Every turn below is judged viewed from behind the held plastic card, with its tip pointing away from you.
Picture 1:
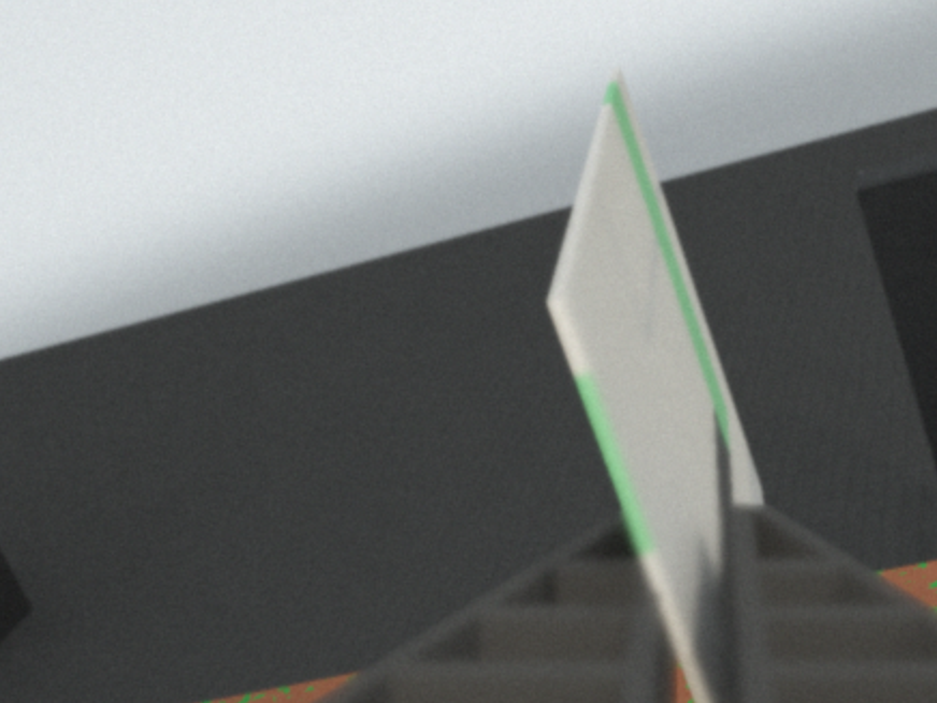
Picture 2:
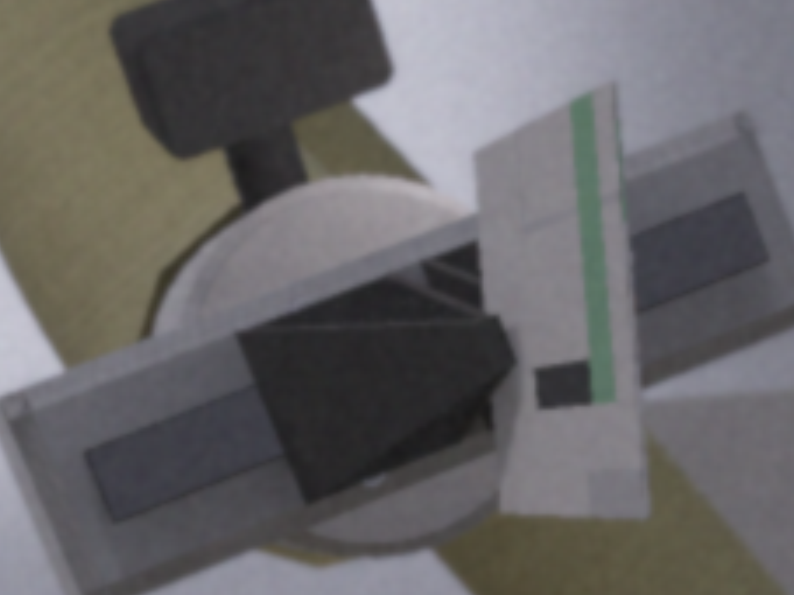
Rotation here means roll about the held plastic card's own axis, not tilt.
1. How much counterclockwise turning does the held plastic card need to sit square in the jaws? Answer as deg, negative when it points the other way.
-18
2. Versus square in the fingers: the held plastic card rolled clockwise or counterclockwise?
counterclockwise
